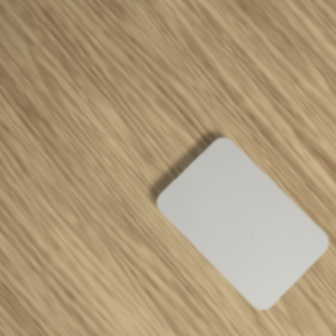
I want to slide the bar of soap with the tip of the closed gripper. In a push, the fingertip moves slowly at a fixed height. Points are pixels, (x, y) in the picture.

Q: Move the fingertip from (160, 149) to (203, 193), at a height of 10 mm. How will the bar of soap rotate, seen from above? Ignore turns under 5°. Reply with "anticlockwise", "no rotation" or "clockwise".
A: no rotation
